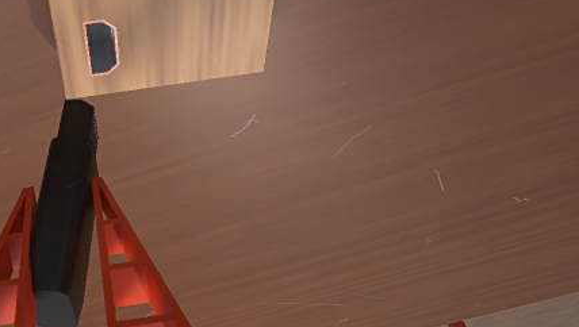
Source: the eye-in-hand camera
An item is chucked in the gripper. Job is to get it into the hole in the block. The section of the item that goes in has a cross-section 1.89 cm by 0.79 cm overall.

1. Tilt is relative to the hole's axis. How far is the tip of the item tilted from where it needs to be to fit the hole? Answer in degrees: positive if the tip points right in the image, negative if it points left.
+12.6°
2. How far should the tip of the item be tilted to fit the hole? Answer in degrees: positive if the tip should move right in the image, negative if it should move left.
-12.6°
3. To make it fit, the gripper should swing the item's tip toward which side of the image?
Left
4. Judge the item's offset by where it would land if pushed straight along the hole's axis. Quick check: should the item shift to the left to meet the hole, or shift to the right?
It should shift to the right.
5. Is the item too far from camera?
Yes
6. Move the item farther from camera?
No
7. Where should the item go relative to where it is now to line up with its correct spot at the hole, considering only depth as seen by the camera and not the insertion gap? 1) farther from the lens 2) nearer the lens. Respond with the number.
2
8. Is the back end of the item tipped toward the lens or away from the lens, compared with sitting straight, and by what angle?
Away from the lens, 3.2°
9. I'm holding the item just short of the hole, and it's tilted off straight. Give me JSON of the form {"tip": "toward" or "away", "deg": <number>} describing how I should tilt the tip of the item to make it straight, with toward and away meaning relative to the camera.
{"tip": "away", "deg": 3.2}
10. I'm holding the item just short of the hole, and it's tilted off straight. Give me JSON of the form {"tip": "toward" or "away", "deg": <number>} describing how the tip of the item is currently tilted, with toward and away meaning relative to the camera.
{"tip": "toward", "deg": 3.2}
